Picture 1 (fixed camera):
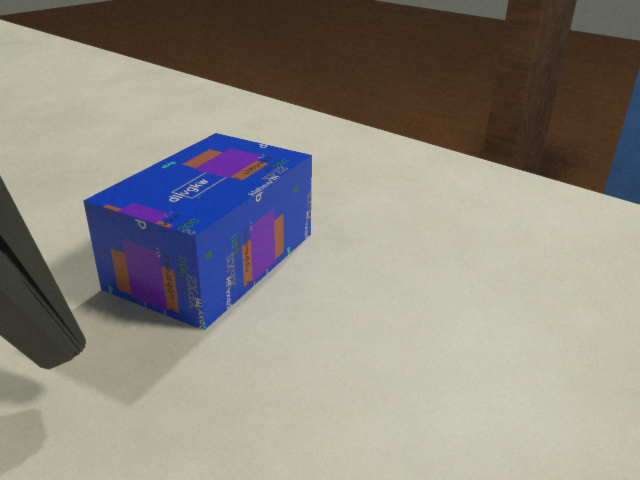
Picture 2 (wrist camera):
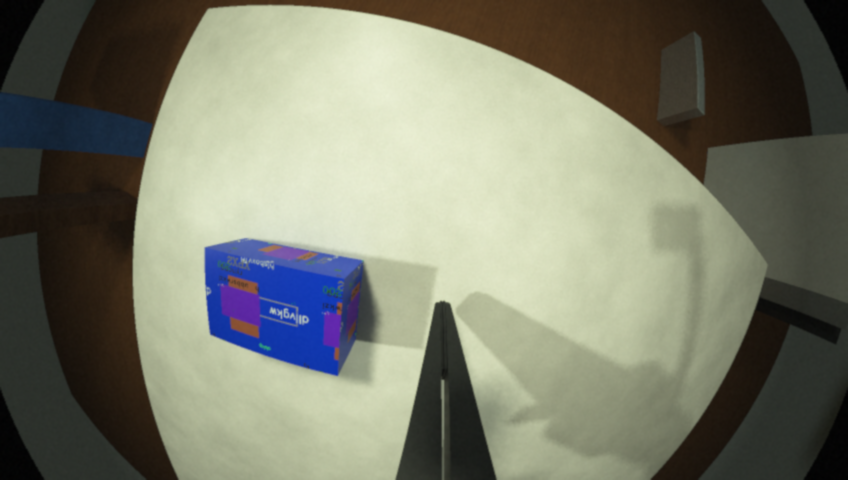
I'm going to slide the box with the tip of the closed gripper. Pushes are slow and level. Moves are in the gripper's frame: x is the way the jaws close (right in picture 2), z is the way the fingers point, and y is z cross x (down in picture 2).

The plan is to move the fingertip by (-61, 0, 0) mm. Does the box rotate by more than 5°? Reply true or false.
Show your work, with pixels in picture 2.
The push goes from (441, 308) to (324, 301).
In picture 2, it goes mostly left.
The center of mass is at (282, 299).
The push's line passes through the center of mass.
Pushing left, through the center of mass, slides it with almost no turn.
Answer: false

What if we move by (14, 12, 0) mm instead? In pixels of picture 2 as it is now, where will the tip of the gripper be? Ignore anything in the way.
(464, 321)

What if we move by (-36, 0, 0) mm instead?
(369, 305)

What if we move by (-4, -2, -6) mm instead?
(434, 317)

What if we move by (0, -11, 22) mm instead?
(442, 261)

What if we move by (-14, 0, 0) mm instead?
(414, 307)

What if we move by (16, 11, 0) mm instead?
(468, 319)
